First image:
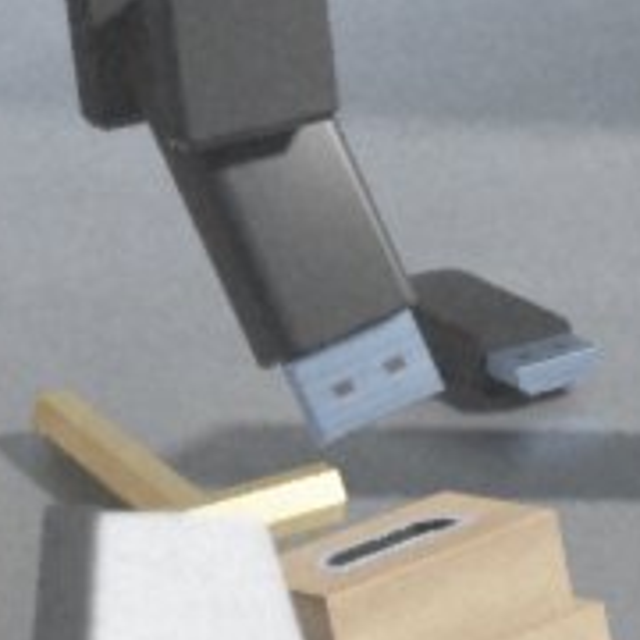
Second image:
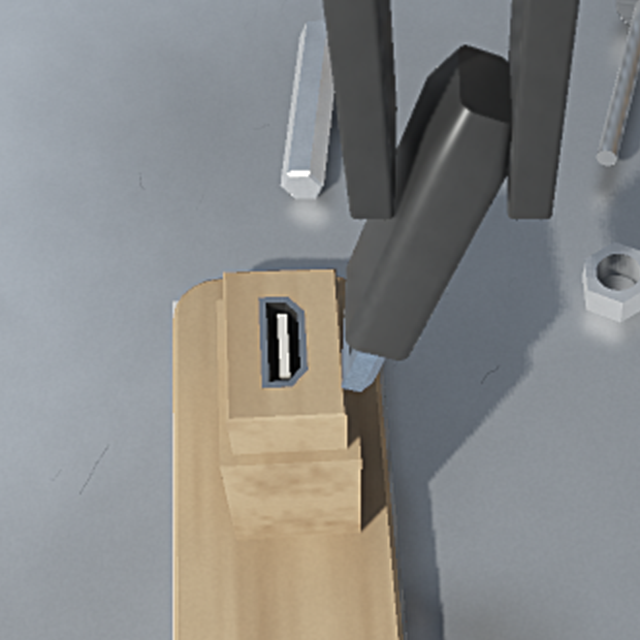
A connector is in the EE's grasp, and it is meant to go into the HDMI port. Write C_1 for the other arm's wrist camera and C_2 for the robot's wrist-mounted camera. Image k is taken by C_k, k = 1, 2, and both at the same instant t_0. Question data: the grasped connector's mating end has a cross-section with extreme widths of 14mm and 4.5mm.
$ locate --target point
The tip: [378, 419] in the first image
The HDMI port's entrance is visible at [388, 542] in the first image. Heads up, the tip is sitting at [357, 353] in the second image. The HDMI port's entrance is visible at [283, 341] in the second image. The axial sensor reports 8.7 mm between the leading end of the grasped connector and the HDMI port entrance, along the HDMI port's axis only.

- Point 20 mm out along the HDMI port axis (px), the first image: [346, 341]
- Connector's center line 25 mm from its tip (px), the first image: [273, 189]
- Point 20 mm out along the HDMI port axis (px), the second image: [274, 255]
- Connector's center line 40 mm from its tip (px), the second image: [460, 137]
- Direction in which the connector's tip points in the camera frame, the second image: [-0.36, 0.48, 0.80]
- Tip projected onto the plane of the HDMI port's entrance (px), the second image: [357, 386]
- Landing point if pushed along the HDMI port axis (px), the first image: [395, 503]

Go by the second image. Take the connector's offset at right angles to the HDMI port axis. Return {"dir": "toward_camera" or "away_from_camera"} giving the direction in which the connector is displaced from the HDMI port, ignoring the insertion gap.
{"dir": "toward_camera"}

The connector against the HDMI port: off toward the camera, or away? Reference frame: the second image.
toward the camera

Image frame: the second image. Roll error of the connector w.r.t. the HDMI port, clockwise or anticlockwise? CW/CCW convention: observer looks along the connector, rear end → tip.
Clockwise

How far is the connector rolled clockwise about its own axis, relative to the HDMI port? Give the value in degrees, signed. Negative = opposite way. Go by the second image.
6

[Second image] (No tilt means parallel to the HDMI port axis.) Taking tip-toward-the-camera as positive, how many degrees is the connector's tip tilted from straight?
5 degrees

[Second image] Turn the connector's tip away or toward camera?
away

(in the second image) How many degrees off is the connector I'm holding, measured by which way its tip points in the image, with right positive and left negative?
-17°
